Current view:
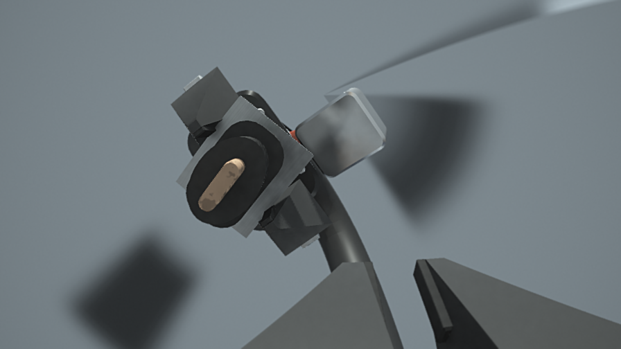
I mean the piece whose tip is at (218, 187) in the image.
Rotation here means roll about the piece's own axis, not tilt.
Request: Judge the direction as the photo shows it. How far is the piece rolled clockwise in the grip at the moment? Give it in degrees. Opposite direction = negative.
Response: -14
